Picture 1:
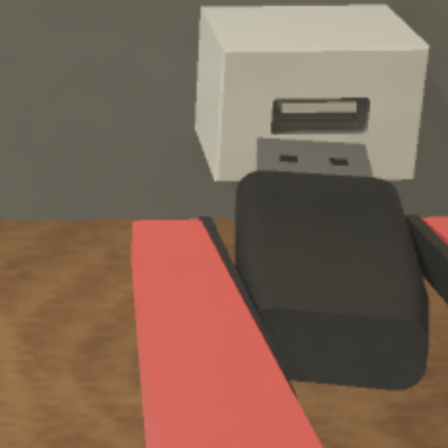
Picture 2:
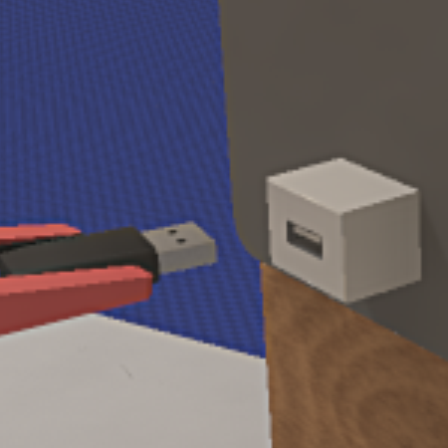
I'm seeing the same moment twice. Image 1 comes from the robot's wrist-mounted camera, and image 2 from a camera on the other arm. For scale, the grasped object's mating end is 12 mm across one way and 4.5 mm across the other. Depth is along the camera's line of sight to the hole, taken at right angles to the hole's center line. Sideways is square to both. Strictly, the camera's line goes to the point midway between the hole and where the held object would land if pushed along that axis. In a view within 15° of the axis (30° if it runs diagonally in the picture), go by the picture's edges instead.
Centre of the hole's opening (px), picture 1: [320, 116]
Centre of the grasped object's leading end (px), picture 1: [309, 157]
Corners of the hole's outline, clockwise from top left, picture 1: [272, 98], [371, 97], [367, 134], [270, 134]
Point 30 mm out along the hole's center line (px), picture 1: [391, 224]
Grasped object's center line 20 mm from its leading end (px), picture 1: [320, 241]
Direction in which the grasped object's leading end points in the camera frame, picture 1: [0.19, -0.34, 0.92]
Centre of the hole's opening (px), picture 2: [304, 239]
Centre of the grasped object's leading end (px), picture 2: [205, 241]
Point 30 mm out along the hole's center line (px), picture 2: [171, 278]
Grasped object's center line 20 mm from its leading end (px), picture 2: [105, 261]
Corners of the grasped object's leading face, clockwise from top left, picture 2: [193, 221], [215, 241], [217, 263], [195, 242]
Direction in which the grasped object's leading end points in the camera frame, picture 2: [0.91, -0.19, 0.37]
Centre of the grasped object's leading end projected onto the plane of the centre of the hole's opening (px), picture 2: [286, 218]
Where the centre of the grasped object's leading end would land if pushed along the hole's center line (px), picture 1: [274, 97]
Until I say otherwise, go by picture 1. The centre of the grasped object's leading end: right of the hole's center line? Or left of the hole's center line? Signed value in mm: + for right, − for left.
-3.7
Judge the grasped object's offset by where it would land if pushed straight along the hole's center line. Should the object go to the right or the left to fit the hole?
It should go to the right.
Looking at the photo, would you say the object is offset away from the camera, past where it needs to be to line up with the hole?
No
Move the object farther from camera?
Yes
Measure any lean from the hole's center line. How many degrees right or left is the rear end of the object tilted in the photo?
8.7° left.
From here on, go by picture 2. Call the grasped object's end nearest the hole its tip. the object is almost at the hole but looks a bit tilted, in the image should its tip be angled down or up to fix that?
its tip should be angled up.
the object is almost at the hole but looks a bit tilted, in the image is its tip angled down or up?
its tip is angled down.
